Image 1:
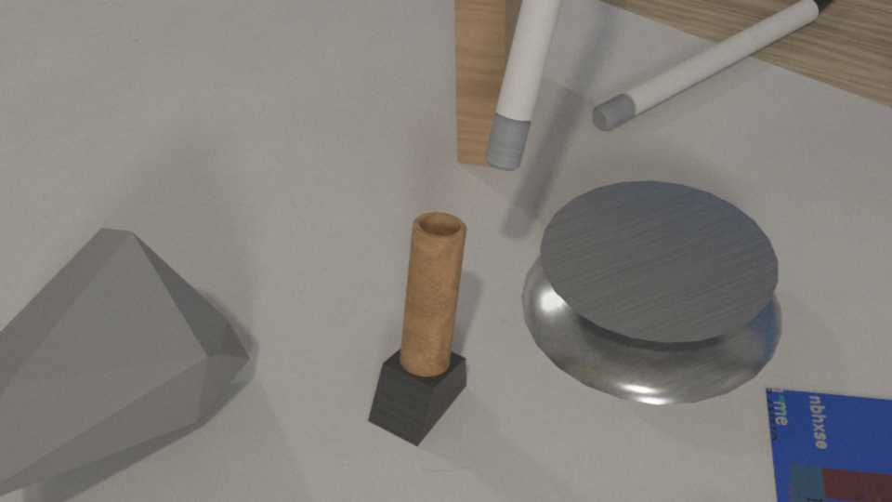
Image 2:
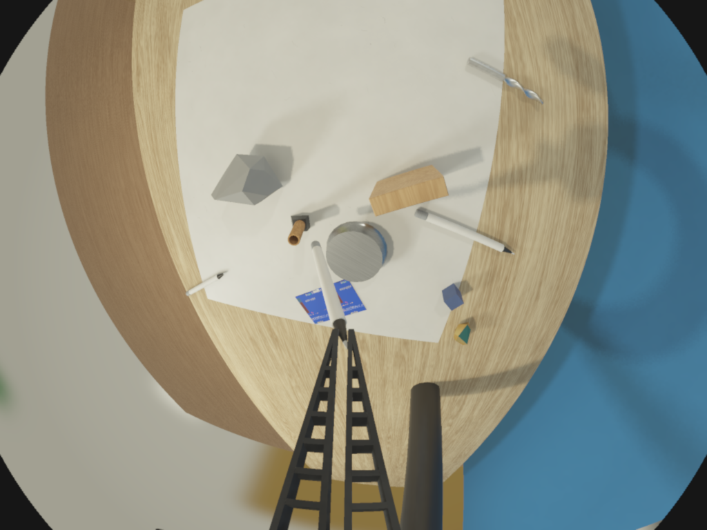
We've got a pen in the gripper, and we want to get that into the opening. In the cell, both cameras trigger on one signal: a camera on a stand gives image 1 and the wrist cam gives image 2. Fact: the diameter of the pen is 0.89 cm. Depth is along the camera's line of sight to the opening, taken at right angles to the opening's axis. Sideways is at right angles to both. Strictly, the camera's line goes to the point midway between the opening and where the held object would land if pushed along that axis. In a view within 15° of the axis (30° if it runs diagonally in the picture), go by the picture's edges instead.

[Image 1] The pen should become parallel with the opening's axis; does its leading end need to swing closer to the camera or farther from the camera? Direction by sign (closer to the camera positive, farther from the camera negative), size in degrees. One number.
-10
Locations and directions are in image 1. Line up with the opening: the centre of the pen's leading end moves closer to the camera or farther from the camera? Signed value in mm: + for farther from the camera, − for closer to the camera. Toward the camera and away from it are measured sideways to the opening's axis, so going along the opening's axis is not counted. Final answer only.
-18
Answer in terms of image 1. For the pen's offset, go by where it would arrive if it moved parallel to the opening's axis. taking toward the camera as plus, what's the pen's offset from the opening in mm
-18 mm
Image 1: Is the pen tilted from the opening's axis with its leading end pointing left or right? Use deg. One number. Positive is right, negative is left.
-6
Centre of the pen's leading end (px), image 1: (501, 165)
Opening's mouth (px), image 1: (439, 225)
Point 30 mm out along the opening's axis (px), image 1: (453, 107)
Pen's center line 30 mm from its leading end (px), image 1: (531, 45)
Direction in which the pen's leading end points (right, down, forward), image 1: [-0.21, 0.90, 0.37]
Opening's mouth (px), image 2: (293, 240)
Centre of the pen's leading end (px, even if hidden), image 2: (315, 244)
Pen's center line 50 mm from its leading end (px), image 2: (323, 270)
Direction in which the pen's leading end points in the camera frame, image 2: [-0.25, -0.47, 0.84]
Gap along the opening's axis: 8 mm
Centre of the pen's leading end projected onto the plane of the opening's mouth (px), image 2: (316, 240)
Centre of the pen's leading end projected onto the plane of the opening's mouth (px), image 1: (496, 194)
